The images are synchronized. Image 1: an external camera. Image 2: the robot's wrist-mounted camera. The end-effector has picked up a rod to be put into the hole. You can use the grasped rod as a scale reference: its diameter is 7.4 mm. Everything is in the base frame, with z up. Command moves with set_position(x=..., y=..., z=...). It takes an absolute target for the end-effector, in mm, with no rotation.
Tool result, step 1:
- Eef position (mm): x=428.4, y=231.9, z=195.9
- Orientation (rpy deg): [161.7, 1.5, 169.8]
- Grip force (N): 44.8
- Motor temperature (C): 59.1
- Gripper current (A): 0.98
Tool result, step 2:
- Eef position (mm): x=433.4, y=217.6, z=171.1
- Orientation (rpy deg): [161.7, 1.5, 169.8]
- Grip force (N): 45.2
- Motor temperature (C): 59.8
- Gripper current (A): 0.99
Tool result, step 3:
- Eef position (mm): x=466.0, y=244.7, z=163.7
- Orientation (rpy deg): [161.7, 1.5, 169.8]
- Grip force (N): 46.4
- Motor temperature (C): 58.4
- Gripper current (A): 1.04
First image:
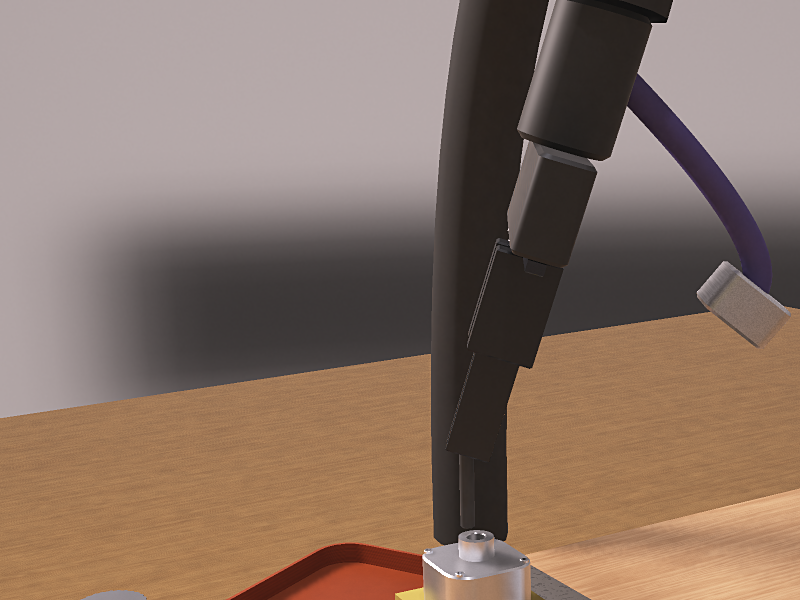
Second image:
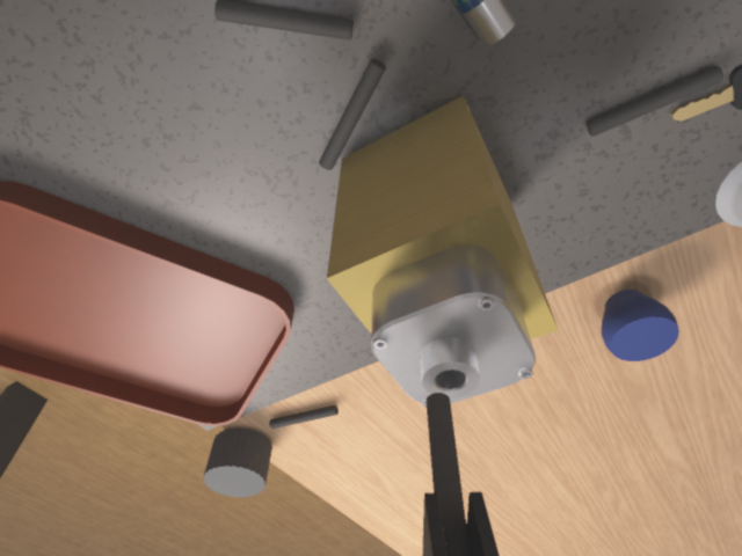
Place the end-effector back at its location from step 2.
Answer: set_position(x=433.4, y=217.6, z=171.1)
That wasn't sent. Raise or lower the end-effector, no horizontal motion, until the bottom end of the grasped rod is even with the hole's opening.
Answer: set_position(x=466.0, y=244.7, z=160.1)
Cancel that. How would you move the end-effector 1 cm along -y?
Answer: set_position(x=466.0, y=234.7, z=163.7)
